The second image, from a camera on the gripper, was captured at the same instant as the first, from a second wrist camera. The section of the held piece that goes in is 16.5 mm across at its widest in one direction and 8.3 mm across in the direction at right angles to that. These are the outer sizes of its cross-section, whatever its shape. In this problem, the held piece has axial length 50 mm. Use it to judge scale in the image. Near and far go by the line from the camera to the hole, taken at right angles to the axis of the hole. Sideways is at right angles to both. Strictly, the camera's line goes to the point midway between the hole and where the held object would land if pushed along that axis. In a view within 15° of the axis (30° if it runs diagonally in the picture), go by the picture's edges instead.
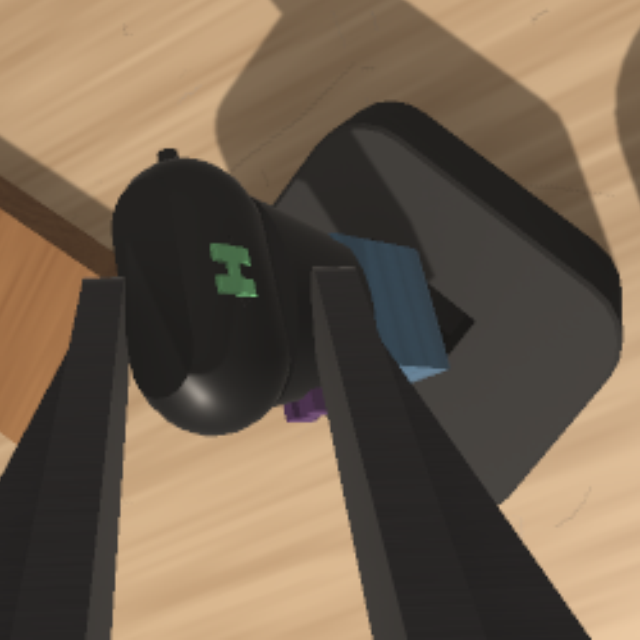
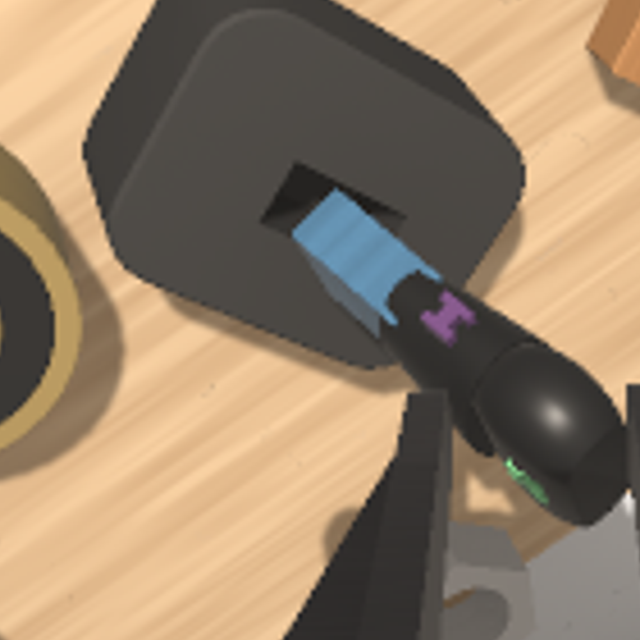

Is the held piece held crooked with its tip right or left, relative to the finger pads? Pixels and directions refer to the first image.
Right
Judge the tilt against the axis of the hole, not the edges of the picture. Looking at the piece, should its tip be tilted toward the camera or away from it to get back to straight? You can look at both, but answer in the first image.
toward
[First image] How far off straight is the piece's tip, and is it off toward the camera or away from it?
4°, away from the camera
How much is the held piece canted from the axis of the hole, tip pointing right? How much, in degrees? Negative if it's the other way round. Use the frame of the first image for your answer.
32
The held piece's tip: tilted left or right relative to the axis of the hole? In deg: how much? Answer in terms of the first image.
Right, 32°
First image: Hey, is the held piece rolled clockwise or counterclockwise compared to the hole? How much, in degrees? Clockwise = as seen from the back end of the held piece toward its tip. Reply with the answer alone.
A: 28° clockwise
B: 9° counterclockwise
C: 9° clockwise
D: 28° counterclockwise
A
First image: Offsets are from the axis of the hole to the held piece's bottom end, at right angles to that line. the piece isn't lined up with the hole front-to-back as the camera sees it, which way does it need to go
back, away from the camera
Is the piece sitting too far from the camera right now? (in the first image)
No
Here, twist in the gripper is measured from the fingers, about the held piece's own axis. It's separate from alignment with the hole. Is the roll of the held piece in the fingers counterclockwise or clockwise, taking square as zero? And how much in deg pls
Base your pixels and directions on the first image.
Counterclockwise, 10°
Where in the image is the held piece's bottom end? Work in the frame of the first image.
(410, 317)
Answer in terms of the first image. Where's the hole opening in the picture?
(402, 304)
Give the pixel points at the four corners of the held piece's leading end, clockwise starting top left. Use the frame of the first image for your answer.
(374, 271), (417, 252), (450, 366), (403, 383)
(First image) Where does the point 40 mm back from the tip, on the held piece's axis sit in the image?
(210, 291)
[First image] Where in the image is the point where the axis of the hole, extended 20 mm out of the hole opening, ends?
(376, 351)
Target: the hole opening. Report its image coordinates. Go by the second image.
(334, 219)
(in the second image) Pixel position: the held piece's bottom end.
(330, 240)
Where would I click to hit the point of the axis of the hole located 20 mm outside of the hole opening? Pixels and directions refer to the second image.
(375, 291)
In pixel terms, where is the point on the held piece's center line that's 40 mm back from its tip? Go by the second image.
(547, 429)
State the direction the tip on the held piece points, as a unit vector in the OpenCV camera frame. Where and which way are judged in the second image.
[-0.71, -0.63, 0.32]
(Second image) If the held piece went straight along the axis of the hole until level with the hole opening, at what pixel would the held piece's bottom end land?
(320, 222)
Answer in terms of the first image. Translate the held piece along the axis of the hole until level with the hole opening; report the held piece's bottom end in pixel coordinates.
(416, 305)
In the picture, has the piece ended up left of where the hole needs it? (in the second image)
Yes
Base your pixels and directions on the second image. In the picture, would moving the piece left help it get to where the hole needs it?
No
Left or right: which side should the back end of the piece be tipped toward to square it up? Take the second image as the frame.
Left
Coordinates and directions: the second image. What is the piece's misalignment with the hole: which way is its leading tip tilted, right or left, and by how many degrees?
Left, 17 degrees
